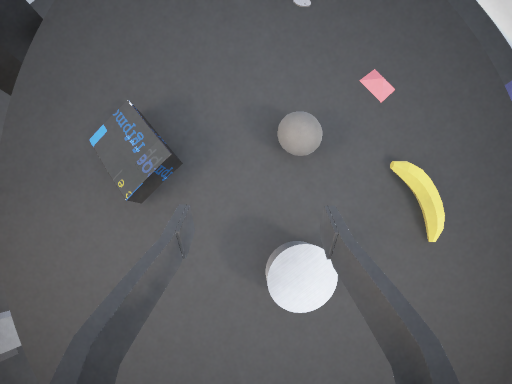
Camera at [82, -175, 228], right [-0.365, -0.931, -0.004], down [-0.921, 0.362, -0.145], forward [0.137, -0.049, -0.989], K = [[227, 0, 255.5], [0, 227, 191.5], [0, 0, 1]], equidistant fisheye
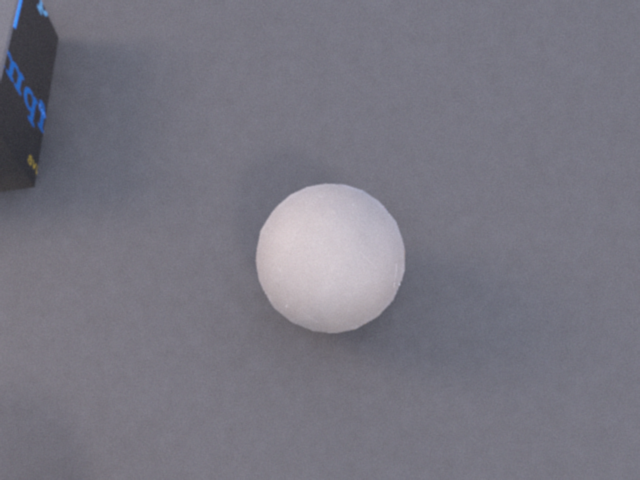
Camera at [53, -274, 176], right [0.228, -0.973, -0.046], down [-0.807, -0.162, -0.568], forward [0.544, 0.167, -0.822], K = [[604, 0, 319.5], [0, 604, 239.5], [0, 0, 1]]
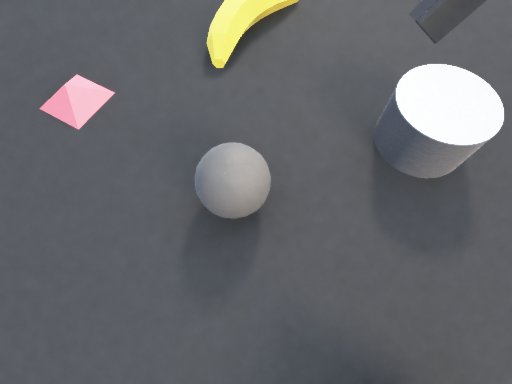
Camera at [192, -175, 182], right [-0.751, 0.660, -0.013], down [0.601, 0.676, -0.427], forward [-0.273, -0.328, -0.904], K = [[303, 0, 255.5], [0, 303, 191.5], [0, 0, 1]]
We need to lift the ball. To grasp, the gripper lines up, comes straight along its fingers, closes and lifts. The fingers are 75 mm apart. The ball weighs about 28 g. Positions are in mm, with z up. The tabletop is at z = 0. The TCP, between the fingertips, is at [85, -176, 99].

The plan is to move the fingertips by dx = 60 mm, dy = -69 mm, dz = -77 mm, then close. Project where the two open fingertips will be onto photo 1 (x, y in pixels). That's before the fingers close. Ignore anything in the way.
[261, 136] and [335, 139]

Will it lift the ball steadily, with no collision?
Yes
